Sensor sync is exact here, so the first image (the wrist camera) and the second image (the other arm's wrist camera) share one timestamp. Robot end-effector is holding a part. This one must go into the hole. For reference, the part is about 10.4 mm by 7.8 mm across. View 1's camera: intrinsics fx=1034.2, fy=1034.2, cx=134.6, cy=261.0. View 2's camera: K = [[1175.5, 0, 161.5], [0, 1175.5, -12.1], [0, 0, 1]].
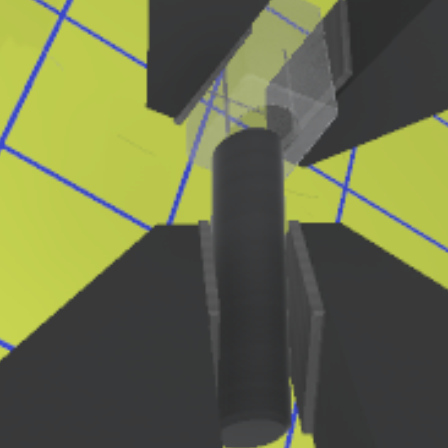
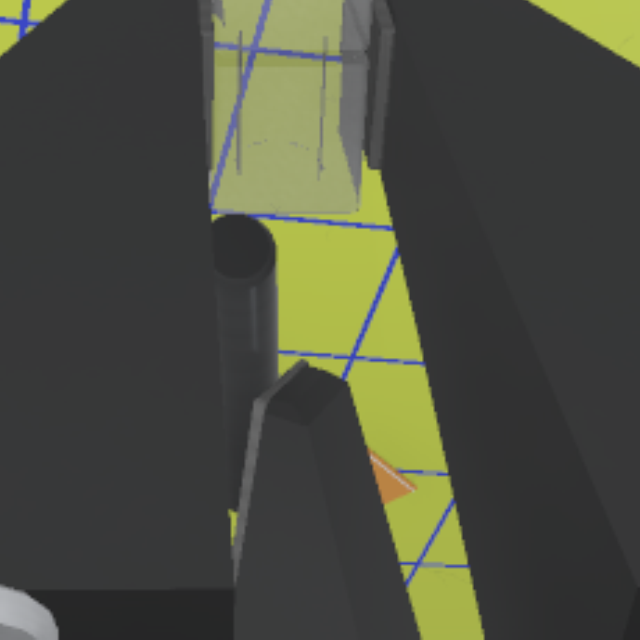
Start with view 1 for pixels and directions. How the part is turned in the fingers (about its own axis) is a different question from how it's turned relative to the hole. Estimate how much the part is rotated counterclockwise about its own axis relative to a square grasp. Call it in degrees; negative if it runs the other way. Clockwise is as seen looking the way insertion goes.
-27.6
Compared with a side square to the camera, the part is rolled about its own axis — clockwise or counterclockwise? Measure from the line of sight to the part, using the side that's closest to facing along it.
Clockwise
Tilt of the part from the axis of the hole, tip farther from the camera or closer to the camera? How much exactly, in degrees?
Closer, 10.6°
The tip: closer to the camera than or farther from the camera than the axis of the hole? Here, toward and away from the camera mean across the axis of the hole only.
Closer
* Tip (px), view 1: (246, 148)
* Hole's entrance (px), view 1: (261, 138)
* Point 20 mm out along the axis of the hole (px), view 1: (272, 253)
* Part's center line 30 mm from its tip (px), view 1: (249, 373)
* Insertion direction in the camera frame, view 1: [0.02, -0.75, 0.67]
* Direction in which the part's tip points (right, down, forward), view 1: [0.05, -0.86, 0.51]
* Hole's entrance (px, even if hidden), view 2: (278, 170)
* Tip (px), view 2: (236, 244)
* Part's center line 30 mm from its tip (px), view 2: (244, 440)
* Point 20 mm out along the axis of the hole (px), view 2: (273, 338)
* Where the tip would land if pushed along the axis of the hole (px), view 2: (237, 185)
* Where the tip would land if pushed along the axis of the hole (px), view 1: (243, 112)
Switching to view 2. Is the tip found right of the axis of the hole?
No
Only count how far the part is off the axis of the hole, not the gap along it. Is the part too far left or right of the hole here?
left
